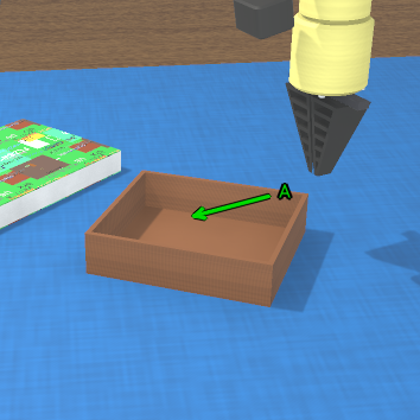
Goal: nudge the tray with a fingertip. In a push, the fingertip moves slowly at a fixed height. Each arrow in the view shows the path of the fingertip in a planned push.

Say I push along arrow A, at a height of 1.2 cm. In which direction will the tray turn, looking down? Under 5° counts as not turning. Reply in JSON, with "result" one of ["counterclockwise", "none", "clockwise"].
{"result": "counterclockwise"}
